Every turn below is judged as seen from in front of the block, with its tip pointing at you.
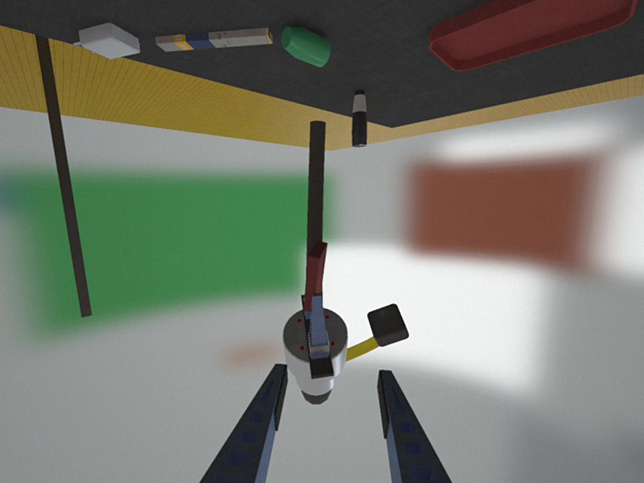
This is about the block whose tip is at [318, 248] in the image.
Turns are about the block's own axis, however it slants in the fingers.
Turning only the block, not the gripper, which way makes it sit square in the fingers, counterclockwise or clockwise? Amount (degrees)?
Counterclockwise, 26°
